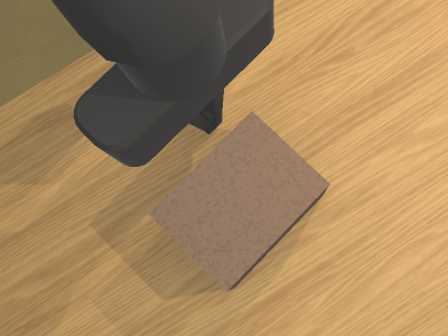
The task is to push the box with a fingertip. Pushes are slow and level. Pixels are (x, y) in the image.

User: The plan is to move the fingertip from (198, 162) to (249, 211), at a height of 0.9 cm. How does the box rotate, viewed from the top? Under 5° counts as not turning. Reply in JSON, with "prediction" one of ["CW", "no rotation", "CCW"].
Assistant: {"prediction": "no rotation"}
